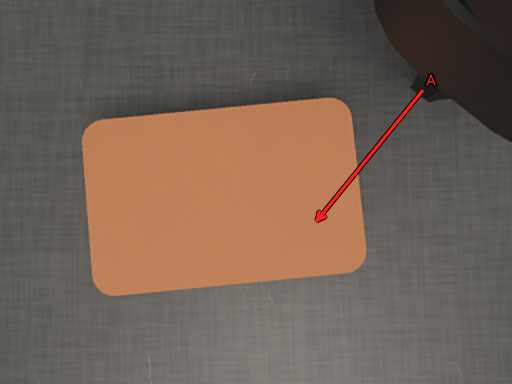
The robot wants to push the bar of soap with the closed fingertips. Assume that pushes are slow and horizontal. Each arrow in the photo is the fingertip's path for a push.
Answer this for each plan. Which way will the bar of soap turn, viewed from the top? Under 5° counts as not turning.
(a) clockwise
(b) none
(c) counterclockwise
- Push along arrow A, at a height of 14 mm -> a
